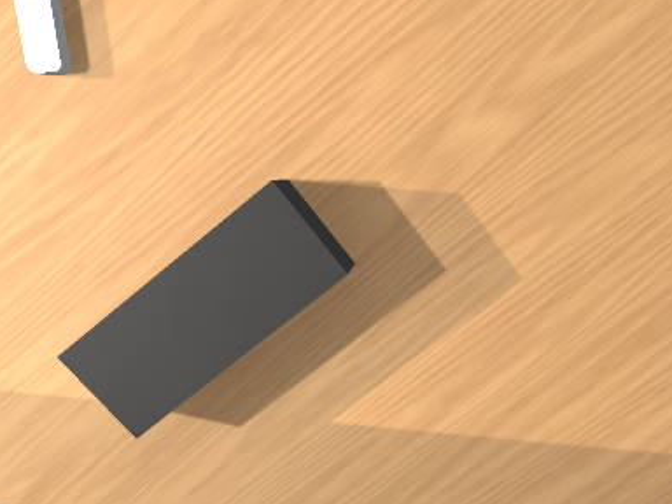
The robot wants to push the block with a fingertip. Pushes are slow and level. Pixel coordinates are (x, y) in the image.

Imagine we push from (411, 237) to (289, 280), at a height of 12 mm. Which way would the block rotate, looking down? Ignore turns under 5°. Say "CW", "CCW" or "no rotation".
no rotation
